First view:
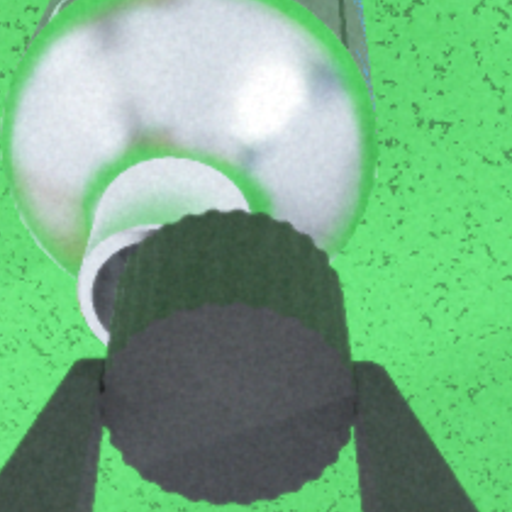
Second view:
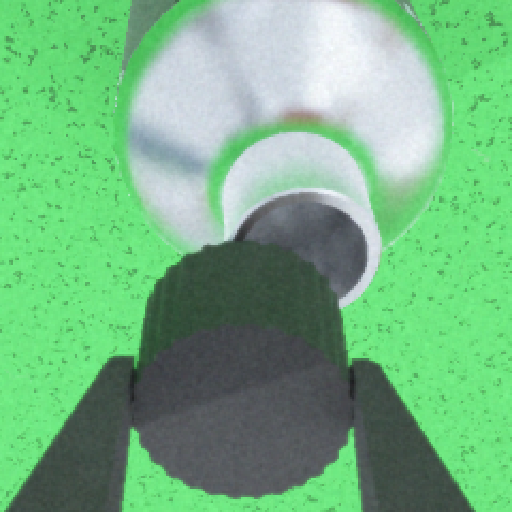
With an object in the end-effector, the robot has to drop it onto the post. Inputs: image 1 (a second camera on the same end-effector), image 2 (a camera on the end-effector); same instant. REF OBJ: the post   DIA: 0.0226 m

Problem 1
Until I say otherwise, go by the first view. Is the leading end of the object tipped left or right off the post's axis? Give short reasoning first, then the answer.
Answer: Leading end at (228, 306)
10 mm back along its center line: (228, 357)
If it were straight, that would be at (224, 356)
The difference has a component of 4.1 px right
At about 8.74 px/mm, that's 4.1 / 8.74 = 0.5 mm
Its rear end leans asin(0.5 / 10) = 3° that way, so its leading end points left
=> left
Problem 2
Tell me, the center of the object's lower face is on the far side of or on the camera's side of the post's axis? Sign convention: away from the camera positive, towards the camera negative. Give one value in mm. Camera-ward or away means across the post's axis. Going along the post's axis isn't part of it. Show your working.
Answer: The first view: leading end at (228, 306), post at (161, 300)
The second view: leading end at (242, 324), post at (304, 257)
Let g be the gap along the axis, d the offset away from the first view's camera, and s the offset to the right in the first view
s ≈ 8.5 mm
In the first view it looks -0.7 mm out along the axis: 0.58 g + 0.82 d - 0.04 s = -0.7
In the second view it looks 7.9 mm out along the axis: 0.54 g - 0.81 d - 0.25 s = 7.9
Solving: g = 8.7 mm, d = -6.6 mm
=> -6.6
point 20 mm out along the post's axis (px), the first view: (144, 398)
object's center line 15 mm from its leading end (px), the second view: (242, 393)
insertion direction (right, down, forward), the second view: [0.00, -0.46, 0.89]
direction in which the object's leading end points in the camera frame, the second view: [0.05, -0.46, 0.89]
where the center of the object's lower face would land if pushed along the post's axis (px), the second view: (240, 290)
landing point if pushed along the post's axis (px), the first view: (232, 267)
